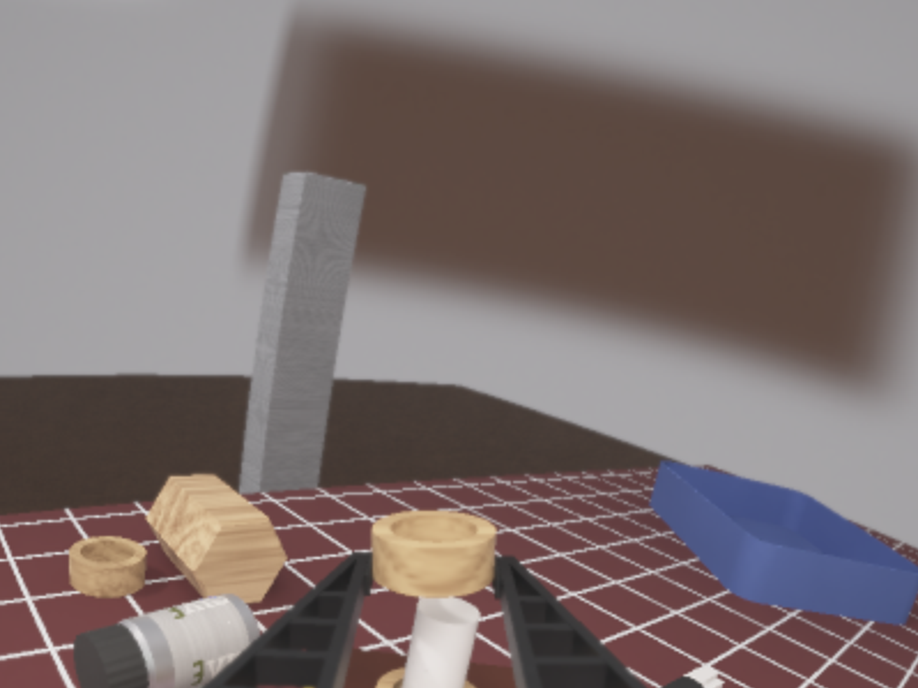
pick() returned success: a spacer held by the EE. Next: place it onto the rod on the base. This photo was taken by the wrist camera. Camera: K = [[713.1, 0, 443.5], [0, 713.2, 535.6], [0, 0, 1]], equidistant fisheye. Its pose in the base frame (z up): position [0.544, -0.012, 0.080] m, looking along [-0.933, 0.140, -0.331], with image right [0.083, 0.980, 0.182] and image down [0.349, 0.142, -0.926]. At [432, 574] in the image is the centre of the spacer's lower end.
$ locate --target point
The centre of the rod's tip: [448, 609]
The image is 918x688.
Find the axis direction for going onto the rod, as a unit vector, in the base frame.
[0.00, 0.00, -1.00]
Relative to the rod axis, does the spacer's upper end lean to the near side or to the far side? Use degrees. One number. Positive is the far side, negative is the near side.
0.4
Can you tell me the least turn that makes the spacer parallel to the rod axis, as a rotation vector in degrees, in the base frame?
[-9, 2, 0]
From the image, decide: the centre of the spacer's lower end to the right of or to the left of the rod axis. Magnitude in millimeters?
Left, 6 mm
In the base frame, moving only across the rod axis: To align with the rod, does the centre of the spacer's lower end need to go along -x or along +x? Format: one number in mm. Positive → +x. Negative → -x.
-1
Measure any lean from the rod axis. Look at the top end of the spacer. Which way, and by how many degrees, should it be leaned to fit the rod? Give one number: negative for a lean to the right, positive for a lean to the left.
-8.9°
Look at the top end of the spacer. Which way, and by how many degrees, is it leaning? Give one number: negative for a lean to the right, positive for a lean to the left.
+8.9°
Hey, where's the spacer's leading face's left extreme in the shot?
[373, 571]
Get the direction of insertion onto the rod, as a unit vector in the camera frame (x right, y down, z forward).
[-0.18, 0.93, 0.33]
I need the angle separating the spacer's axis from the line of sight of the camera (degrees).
68.3°
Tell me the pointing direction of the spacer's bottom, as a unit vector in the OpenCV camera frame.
[-0.03, 0.95, 0.32]
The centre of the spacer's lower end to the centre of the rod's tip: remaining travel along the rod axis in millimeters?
9 mm
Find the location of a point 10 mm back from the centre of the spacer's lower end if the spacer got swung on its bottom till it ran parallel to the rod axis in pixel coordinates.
[440, 536]
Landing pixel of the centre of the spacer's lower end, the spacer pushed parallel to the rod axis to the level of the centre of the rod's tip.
[426, 608]
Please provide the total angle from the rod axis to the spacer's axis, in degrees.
8.9°
